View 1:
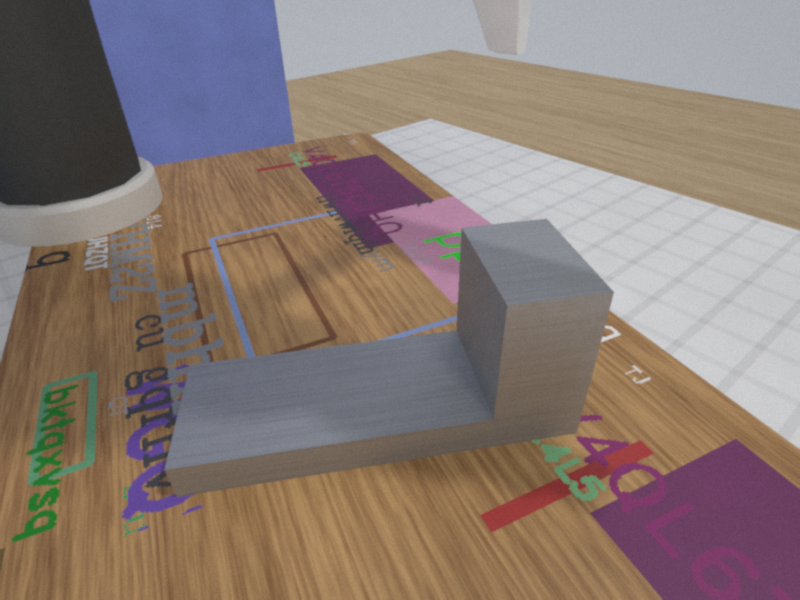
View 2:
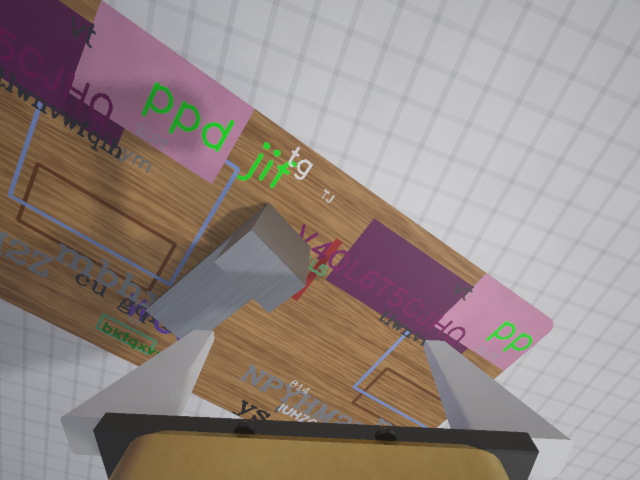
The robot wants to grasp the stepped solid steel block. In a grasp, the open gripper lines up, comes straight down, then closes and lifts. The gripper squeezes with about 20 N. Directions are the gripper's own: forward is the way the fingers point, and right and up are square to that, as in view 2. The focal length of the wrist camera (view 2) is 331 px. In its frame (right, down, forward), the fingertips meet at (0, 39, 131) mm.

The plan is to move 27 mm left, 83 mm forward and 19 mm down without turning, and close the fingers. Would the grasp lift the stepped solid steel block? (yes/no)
no

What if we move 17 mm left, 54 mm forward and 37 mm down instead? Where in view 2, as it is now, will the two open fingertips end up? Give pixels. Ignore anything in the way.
(220, 326) and (361, 332)

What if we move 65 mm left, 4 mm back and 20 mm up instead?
(28, 288) and (256, 298)

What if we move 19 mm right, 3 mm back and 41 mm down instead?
(264, 418) and (456, 427)

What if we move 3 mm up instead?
(213, 327) and (425, 337)
